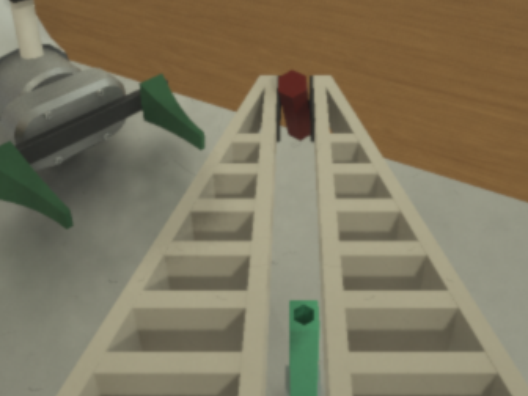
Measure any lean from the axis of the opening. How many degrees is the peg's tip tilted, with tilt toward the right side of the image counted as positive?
4°
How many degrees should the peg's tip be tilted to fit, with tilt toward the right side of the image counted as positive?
-4°
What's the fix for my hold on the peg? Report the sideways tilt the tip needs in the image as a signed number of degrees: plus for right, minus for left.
-4°
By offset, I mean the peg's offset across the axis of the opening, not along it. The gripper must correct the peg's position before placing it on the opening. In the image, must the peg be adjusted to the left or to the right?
To the right
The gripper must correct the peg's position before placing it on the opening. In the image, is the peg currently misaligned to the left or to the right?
To the left
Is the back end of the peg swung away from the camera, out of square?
No
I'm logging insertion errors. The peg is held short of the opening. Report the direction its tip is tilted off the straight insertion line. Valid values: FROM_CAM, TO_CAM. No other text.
FROM_CAM
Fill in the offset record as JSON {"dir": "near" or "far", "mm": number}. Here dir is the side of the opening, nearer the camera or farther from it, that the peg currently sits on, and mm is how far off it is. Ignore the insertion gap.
{"dir": "far", "mm": 3.2}
